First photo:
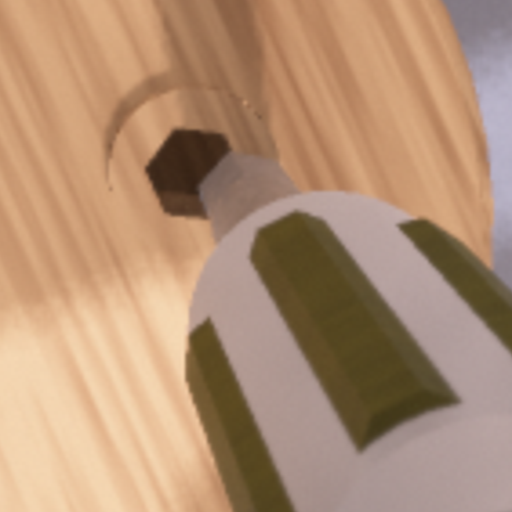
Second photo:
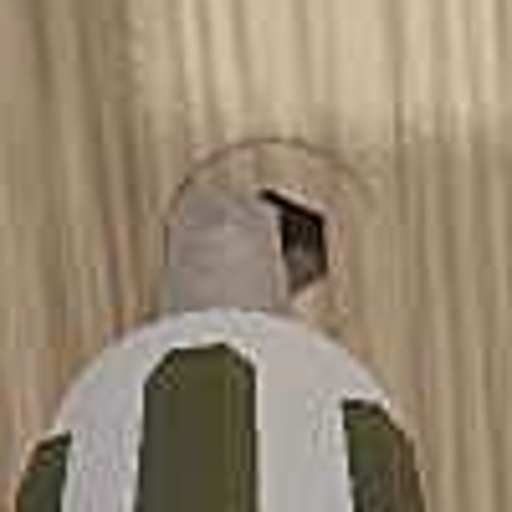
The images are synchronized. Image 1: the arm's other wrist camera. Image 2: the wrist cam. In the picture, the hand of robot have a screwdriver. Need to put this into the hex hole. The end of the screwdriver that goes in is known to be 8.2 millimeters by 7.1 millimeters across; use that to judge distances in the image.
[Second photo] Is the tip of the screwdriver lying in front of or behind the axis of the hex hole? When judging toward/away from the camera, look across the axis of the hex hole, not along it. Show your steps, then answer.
The second photo: tip at (225, 234), hex hole at (271, 249)
The first photo: tip at (244, 195), hex hole at (195, 174)
Let g be the gap along the axis, d the offset away from the second photo's camera, and s the offset to the right in the second photo
s ≈ -3.1 mm
In the second photo it looks -1.3 mm out along the axis: 0.36 g + 0.93 d + 0.03 s = -1.3
In the first photo it looks 3.4 mm out along the axis: 0.23 g - 0.97 d - 0.07 s = 3.4
Solving: g = 3.2 mm, d = -2.5 mm
So: In front

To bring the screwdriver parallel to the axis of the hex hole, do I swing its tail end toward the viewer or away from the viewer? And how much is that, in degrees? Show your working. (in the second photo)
If it were straight, the screwdriver would be seen about 21° from end-on
It's seen about 19° from end-on
Its tail end leans 21 - 19 = 2° toward the viewer, so its tip points away from the viewer
So: 2° away

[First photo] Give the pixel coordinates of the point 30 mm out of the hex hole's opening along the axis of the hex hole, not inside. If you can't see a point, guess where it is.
(239, 261)

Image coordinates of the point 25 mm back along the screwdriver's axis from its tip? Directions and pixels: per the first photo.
(296, 277)

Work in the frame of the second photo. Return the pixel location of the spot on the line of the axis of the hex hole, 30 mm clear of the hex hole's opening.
(287, 440)

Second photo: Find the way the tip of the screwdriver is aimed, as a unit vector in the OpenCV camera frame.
[0.00, -0.36, 0.93]

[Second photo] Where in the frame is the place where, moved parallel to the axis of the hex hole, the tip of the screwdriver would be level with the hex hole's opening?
(224, 218)

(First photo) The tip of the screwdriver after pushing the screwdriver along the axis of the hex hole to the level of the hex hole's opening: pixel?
(239, 187)
